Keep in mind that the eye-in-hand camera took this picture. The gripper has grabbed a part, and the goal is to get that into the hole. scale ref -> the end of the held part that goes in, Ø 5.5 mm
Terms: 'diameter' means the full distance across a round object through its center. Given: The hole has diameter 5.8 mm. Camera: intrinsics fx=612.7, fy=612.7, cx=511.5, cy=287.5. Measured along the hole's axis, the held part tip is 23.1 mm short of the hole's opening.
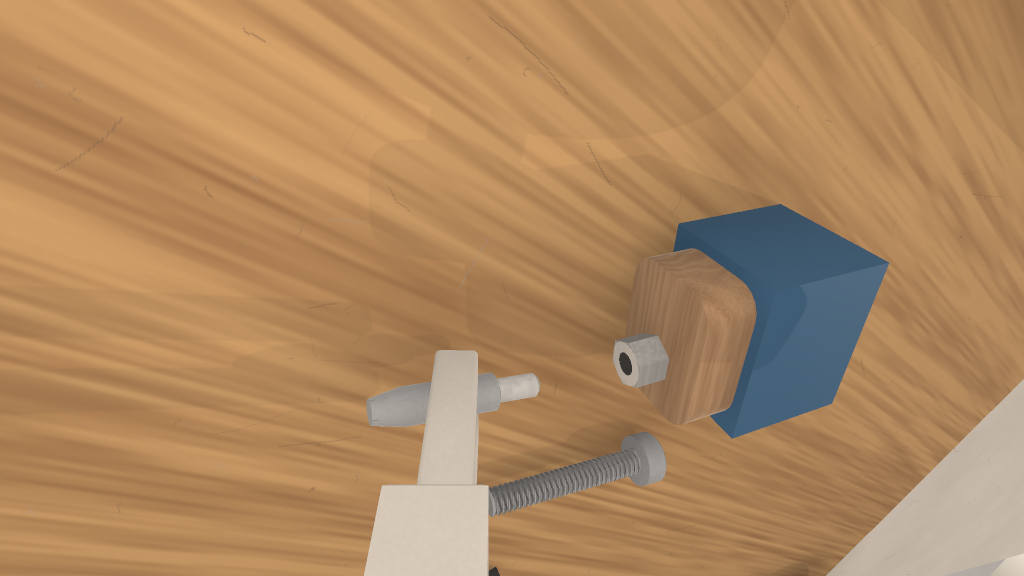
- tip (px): x=536, y=384
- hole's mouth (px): x=625, y=363
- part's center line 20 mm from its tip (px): x=455, y=397
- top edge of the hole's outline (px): x=622, y=352
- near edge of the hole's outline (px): x=631, y=362
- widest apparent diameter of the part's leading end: 17 px
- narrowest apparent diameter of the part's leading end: 7 px
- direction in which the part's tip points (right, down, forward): [0.91, -0.09, 0.41]
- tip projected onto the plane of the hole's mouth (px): x=621, y=360
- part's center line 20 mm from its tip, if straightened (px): x=454, y=406
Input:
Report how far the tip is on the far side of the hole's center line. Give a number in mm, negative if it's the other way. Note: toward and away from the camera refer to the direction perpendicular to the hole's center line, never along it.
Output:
2
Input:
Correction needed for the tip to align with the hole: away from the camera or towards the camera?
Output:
towards
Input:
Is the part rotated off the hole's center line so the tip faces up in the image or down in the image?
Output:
down
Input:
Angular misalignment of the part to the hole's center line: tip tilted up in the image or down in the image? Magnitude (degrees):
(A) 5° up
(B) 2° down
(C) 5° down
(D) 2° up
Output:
C
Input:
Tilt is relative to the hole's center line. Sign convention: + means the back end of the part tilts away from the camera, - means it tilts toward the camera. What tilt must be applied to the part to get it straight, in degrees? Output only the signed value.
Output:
+5
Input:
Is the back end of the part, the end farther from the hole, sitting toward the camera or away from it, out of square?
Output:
Toward the camera
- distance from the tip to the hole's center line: 2 mm
